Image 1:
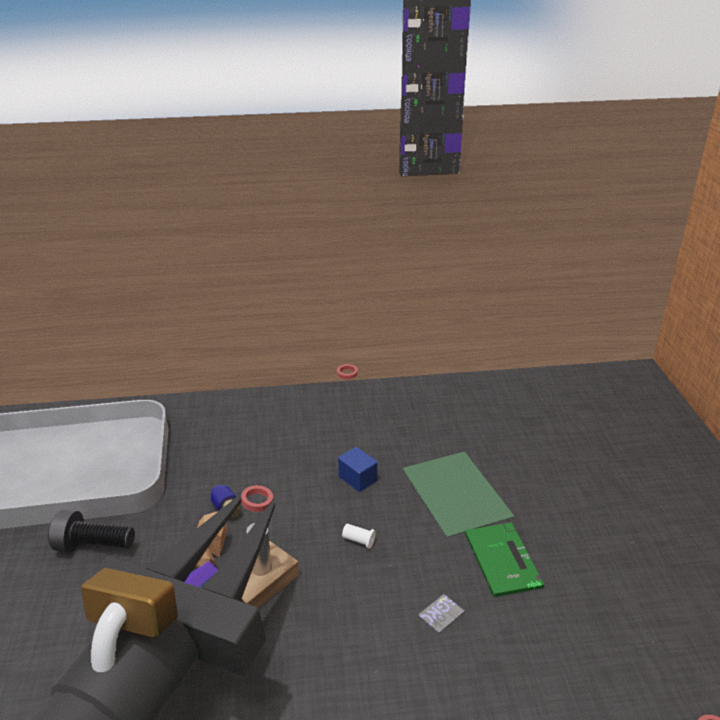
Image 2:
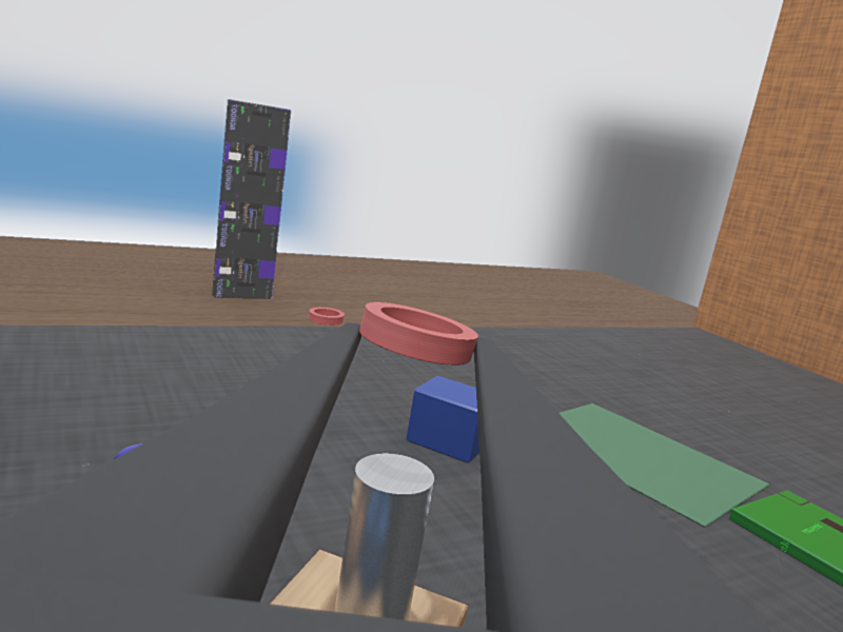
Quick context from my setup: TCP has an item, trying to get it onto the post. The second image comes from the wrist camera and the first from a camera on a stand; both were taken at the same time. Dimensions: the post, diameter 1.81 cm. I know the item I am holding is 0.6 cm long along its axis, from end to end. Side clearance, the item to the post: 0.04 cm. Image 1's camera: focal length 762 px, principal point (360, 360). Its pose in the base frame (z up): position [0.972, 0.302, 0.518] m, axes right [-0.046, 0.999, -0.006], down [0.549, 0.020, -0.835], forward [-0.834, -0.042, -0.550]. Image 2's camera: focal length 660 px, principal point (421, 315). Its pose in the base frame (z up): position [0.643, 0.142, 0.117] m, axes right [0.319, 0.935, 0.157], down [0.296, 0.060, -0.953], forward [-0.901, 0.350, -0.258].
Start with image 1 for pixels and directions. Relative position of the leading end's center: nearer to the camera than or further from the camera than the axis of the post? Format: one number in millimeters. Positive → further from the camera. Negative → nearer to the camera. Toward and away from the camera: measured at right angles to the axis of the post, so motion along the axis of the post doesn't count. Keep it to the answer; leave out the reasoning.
3.5
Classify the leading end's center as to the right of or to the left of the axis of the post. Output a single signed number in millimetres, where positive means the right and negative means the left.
2.2
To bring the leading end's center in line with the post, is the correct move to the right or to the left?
left
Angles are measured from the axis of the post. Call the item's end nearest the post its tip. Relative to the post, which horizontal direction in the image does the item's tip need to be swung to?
Right
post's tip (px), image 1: (257, 530)
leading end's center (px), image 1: (256, 501)
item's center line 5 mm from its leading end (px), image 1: (257, 496)
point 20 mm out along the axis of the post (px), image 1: (255, 513)
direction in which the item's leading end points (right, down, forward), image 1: [-0.12, 0.85, 0.52]
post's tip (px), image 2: (395, 472)
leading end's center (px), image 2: (415, 345)
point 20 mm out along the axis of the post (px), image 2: (408, 391)
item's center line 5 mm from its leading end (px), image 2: (421, 323)
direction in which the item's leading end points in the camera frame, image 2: [-0.26, 0.95, 0.17]
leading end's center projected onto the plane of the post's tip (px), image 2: (395, 464)
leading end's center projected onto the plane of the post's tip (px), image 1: (259, 526)
